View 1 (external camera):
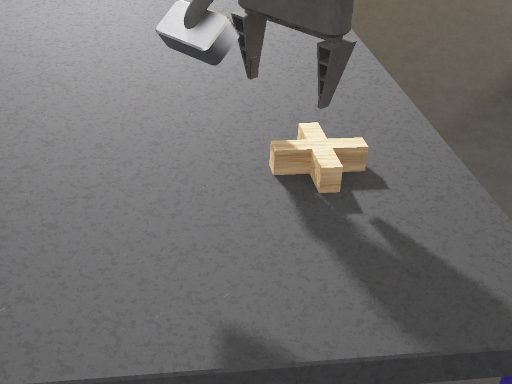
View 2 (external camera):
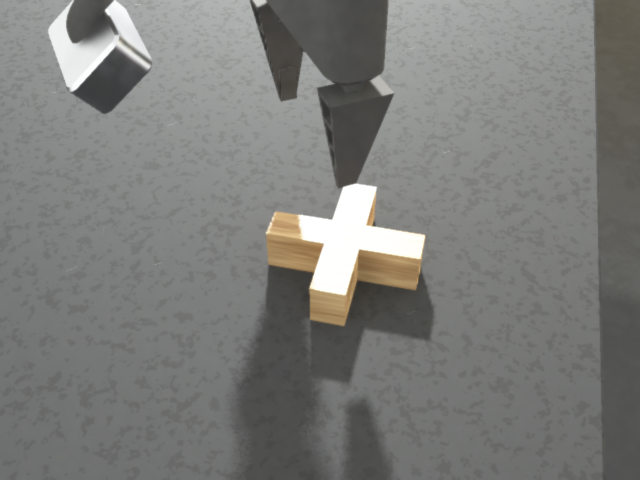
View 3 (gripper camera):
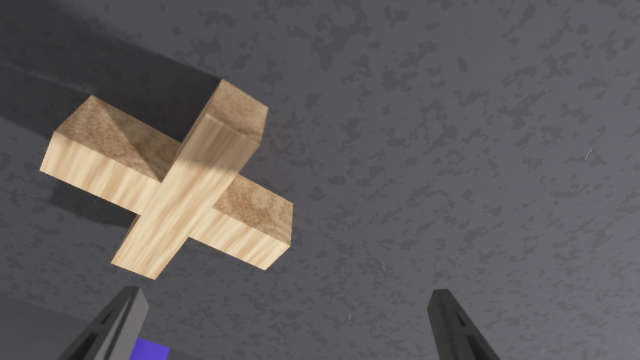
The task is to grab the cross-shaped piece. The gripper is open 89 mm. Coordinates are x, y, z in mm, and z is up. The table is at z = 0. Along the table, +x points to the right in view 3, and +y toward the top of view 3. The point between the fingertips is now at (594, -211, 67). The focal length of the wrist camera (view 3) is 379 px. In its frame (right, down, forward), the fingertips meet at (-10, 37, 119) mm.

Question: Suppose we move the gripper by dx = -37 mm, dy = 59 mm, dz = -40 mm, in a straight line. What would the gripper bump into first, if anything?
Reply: Nothing

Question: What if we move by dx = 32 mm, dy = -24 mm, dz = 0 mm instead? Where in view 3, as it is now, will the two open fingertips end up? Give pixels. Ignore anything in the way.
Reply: (257, 336) and (508, 337)

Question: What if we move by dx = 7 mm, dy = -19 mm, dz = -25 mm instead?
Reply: (199, 269) and (423, 272)

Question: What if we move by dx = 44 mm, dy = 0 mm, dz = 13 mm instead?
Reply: (283, 334) and (591, 336)

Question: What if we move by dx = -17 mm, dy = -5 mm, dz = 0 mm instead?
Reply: (94, 306) and (373, 308)
